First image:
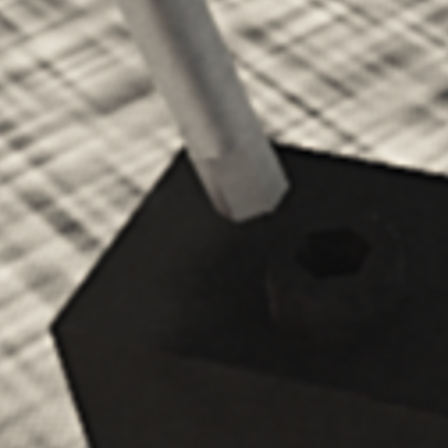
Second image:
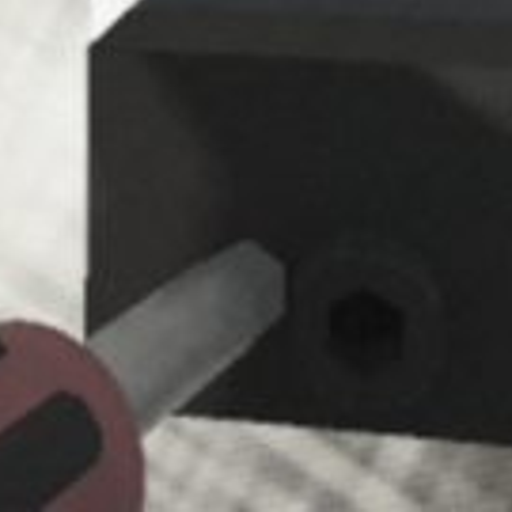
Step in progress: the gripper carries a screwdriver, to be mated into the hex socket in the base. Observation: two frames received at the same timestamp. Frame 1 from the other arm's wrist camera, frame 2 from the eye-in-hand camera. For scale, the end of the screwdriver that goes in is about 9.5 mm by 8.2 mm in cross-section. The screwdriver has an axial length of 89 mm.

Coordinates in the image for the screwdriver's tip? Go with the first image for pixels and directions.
(254, 202)
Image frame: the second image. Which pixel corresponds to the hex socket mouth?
(364, 332)
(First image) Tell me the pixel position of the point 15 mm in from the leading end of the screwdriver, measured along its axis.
(207, 100)
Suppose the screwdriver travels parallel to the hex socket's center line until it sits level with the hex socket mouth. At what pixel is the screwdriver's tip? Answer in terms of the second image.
(252, 278)
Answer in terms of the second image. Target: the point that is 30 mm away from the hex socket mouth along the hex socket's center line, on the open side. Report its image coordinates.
(359, 455)
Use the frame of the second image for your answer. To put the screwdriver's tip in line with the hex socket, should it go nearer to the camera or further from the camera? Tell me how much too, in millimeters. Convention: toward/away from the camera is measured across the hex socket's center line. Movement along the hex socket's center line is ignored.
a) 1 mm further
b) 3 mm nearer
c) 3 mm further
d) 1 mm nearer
c
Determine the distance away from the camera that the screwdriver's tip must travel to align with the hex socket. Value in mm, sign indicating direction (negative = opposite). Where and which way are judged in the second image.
3
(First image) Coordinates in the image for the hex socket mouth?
(332, 252)
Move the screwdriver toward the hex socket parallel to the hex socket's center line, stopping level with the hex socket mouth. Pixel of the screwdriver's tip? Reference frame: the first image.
(255, 209)
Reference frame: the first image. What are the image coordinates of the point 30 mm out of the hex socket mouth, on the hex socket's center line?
(305, 45)
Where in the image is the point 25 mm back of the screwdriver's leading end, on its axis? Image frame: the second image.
(158, 354)
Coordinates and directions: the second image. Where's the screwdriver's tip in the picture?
(251, 282)
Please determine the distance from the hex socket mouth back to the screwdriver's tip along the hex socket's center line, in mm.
1
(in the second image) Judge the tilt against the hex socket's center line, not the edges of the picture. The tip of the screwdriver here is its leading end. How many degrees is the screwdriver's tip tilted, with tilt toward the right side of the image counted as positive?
16.0°
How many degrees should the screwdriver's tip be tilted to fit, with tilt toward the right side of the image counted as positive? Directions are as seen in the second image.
-16.0°
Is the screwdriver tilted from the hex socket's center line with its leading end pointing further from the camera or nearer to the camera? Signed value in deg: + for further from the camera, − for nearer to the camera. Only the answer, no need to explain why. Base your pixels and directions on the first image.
-9.2
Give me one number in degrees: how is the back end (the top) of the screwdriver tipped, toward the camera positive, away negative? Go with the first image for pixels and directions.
-9.2°
